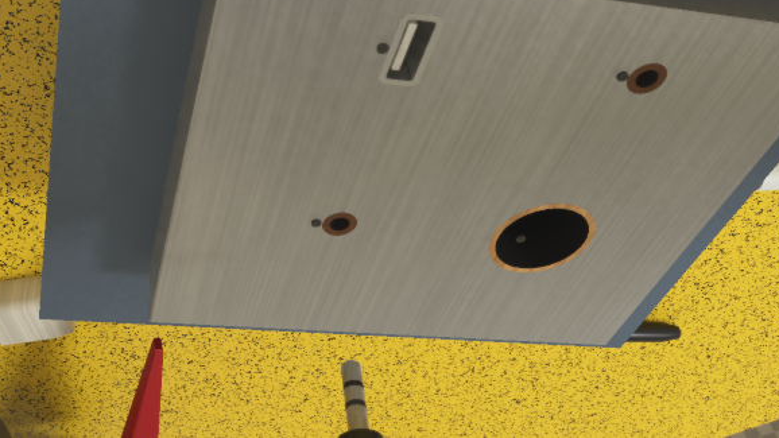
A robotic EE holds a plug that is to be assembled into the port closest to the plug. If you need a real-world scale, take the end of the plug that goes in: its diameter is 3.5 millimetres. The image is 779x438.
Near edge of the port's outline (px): (338,217)
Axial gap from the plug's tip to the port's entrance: 26.5 mm

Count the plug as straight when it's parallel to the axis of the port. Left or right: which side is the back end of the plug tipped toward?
Left

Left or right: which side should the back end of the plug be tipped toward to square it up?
Right
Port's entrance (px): (339,224)

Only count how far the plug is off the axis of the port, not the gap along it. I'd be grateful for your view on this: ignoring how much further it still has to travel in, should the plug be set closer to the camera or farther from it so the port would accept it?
closer

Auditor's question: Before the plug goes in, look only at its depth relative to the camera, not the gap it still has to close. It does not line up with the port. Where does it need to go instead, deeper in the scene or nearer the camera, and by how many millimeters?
Nearer the camera, 5.2 mm
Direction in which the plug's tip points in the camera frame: [-0.01, -0.61, 0.79]
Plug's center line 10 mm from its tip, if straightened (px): (360,418)
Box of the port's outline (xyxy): [329, 217, 349, 230]
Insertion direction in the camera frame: [-0.07, -0.64, 0.77]
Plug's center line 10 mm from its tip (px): (357,417)
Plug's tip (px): (350,363)
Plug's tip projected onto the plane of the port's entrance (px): (327,243)
